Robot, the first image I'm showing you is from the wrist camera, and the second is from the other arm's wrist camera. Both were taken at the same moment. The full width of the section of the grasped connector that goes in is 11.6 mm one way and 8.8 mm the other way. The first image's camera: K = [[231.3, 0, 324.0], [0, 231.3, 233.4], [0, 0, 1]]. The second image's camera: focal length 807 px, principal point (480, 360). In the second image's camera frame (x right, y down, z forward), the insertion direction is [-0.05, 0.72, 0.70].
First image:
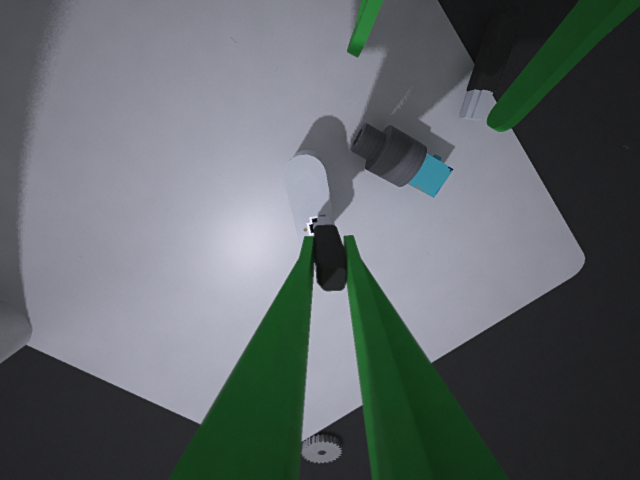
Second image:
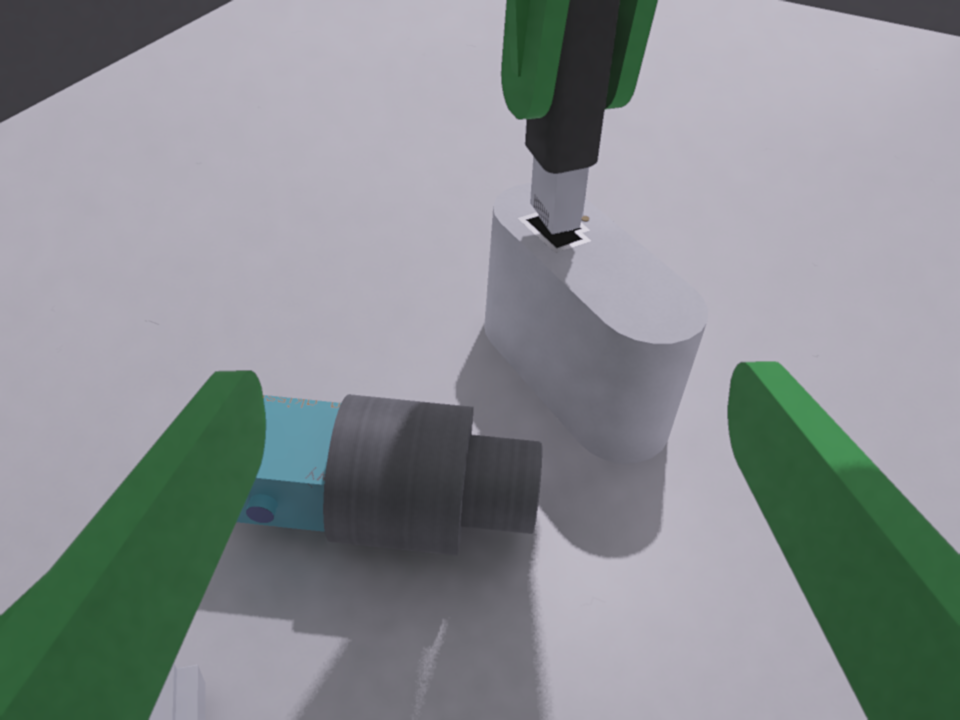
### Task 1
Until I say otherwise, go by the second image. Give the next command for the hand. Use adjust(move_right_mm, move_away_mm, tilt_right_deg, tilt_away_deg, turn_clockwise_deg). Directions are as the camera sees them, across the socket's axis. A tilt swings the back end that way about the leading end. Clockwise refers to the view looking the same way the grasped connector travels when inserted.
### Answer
adjust(0.2, 3.6, 2, 2, -11)
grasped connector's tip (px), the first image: (323, 226)
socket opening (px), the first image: (319, 227)
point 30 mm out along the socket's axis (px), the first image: (320, 250)
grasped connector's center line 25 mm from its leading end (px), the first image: (327, 245)
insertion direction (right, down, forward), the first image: [-0.03, -0.40, 0.92]
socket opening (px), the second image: (553, 229)
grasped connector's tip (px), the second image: (554, 216)
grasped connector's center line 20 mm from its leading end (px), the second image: (562, 131)
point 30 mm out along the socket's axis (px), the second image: (571, 103)
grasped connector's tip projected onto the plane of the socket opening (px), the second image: (551, 238)
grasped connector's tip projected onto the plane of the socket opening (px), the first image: (322, 222)
